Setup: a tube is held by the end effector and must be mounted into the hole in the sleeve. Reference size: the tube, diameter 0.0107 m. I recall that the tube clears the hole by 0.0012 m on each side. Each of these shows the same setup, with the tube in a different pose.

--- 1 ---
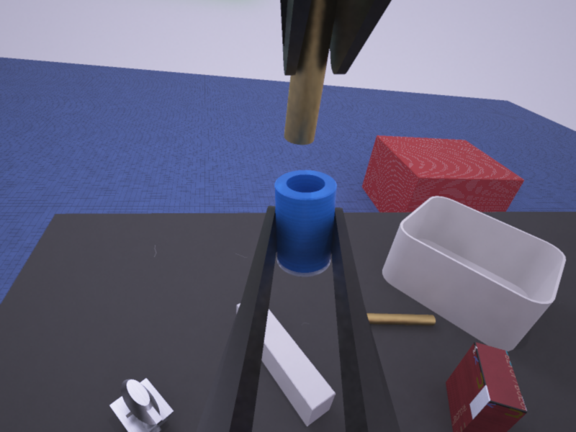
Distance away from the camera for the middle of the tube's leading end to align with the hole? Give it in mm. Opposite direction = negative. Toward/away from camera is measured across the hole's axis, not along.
-12.7
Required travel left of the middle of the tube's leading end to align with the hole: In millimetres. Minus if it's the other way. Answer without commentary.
-2.6
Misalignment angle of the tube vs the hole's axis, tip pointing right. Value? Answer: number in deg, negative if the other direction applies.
-7
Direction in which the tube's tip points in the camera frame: [-0.11, 0.76, 0.64]
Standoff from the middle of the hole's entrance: 11.2 mm

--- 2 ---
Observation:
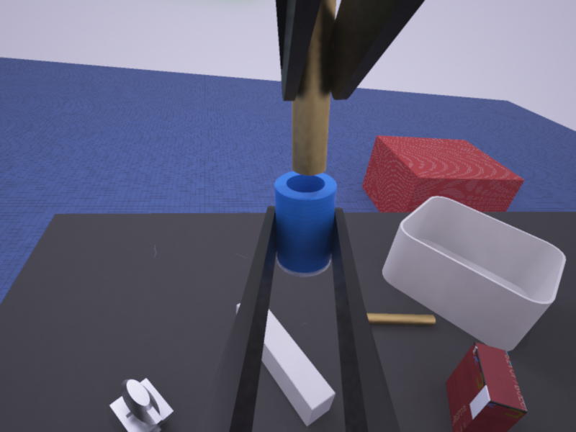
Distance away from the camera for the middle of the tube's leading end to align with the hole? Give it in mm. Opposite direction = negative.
4.4
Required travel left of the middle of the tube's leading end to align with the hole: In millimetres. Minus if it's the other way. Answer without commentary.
0.9
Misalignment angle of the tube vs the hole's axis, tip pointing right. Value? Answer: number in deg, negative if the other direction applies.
0
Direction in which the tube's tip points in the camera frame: [0.00, 0.84, 0.55]
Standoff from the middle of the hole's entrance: 7.7 mm

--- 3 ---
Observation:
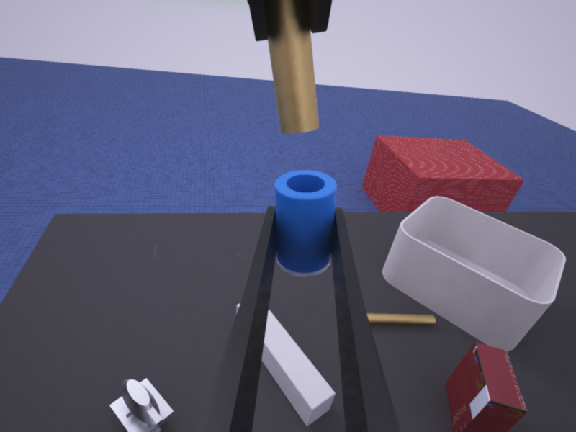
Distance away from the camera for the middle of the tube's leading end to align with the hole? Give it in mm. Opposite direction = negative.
11.4
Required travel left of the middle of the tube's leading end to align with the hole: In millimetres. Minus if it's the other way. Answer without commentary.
-2.2
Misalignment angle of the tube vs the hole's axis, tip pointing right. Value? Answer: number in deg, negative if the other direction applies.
8
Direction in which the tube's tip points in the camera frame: [0.13, 0.90, 0.42]
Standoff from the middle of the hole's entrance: 22.6 mm

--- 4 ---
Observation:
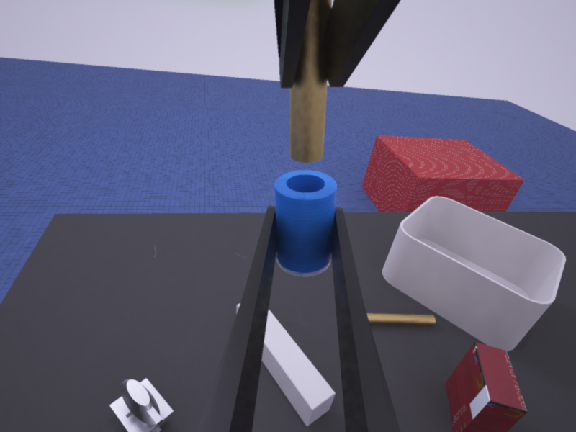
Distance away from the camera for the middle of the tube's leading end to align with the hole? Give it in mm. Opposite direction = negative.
0.0
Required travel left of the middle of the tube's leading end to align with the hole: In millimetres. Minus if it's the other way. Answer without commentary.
0.0
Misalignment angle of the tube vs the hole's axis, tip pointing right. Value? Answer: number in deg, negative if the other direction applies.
0
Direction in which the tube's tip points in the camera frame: [0.00, 0.84, 0.55]
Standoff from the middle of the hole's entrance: 9.9 mm

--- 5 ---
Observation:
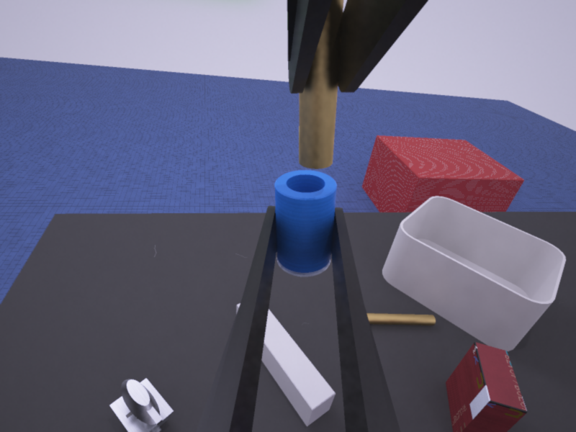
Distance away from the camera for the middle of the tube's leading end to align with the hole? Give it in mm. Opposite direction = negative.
3.1
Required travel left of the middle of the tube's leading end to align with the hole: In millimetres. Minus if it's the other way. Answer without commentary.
3.0
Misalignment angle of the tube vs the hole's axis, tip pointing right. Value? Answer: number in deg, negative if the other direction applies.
0
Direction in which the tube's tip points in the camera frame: [0.01, 0.84, 0.55]
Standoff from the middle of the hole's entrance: 9.3 mm

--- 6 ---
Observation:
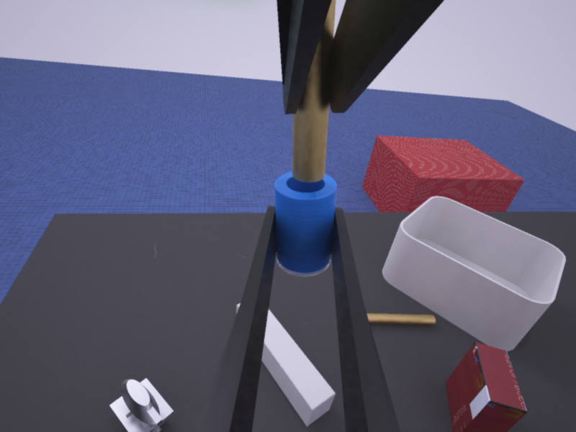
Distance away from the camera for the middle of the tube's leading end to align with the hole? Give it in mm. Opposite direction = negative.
-0.1
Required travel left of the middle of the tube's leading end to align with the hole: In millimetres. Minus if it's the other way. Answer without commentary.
0.8
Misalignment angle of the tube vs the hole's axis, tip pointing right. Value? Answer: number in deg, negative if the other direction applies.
0
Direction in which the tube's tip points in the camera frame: [0.00, 0.84, 0.55]
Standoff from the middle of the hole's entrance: 3.1 mm

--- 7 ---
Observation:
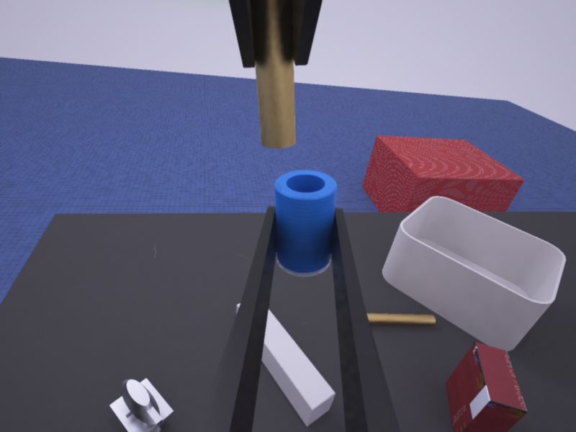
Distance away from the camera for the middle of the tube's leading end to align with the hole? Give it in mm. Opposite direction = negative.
2.2
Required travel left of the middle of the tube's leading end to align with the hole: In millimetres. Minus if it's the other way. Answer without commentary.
-8.9
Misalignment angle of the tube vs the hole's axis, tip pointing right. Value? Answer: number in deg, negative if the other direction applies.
2
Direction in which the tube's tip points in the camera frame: [0.03, 0.86, 0.50]
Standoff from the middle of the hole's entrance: 15.1 mm

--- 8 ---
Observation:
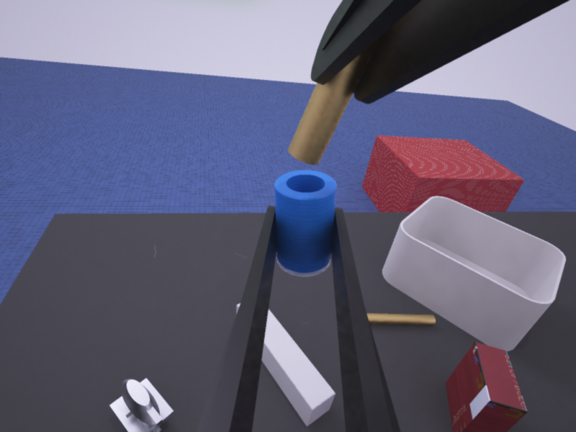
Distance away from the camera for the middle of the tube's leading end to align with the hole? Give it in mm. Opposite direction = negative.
1.9
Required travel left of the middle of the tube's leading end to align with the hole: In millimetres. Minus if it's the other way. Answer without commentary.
-0.9
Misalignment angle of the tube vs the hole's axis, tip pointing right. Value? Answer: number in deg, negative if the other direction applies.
-22
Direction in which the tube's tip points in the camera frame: [-0.38, 0.79, 0.48]
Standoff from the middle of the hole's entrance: 10.6 mm
